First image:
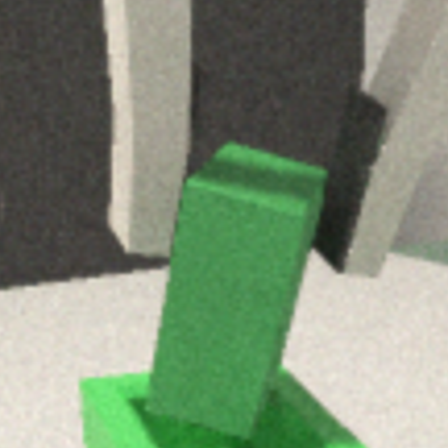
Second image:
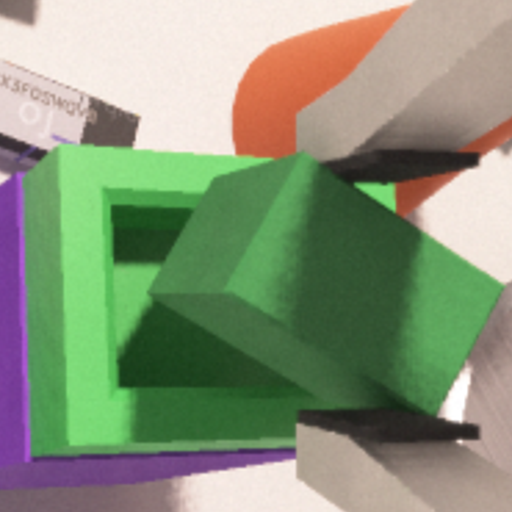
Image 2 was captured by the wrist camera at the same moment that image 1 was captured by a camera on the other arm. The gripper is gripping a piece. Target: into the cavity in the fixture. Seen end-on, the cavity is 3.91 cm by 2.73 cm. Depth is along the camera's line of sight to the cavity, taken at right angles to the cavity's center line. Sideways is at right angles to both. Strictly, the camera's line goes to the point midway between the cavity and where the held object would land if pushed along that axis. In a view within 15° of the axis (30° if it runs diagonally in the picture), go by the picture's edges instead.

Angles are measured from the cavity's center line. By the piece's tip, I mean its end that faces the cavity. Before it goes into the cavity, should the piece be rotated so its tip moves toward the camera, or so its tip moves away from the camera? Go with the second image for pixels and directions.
It should be rotated so its tip moves toward the camera.
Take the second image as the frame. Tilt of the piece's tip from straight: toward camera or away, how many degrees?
Away, 10°
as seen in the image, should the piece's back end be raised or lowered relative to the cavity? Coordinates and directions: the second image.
it should be raised.
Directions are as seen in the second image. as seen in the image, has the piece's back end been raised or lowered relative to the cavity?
it's been lowered.
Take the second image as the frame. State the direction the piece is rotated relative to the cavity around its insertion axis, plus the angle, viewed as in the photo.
clockwise, 30°
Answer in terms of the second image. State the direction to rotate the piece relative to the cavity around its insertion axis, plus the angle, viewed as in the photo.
counterclockwise, 30°
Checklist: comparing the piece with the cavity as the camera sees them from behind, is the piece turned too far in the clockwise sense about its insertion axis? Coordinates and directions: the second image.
Yes
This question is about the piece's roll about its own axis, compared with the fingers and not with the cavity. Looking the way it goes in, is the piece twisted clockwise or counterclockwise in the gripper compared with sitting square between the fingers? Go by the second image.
It's twisted clockwise in the gripper.
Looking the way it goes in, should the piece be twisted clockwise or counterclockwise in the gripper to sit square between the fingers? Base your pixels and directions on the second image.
It should be twisted counterclockwise in the gripper.
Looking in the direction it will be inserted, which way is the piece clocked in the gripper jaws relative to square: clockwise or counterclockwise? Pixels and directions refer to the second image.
Clockwise
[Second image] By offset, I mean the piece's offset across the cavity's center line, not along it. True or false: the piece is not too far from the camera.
False
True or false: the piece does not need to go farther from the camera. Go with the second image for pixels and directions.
True
